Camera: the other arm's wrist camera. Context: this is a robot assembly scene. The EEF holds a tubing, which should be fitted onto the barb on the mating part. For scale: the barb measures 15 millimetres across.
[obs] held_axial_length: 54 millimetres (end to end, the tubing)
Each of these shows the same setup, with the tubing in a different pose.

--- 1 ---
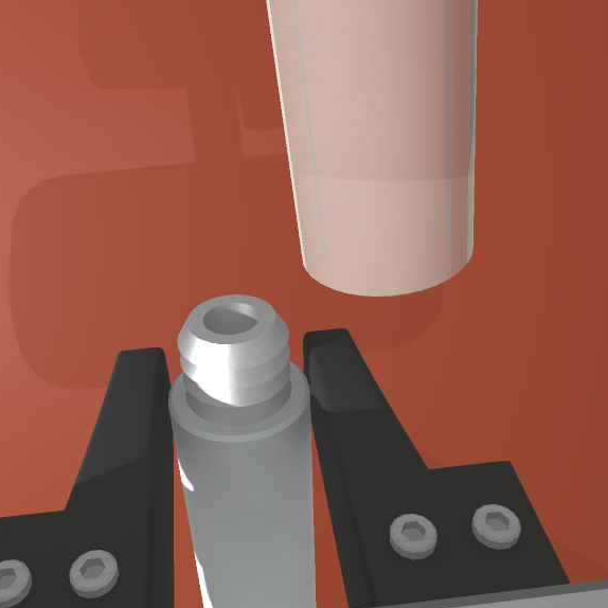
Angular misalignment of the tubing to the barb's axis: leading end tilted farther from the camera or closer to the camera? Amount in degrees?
Farther, 1°

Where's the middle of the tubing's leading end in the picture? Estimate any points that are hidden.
(385, 251)

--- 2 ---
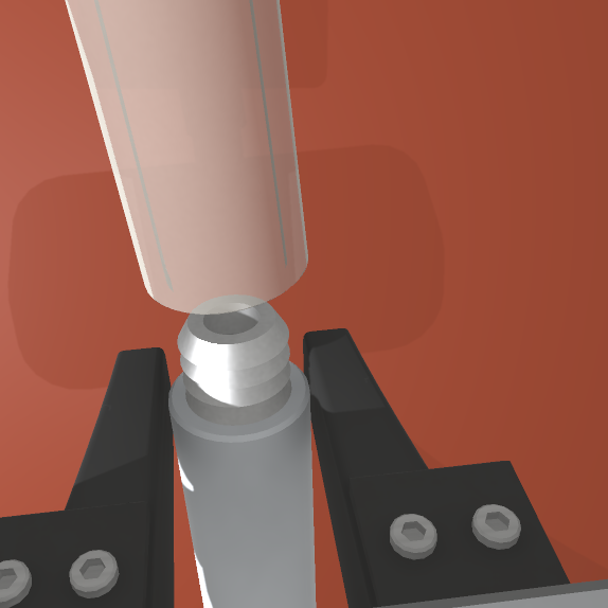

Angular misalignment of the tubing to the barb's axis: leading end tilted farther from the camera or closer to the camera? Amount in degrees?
Farther, 2°

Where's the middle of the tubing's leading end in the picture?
(226, 266)
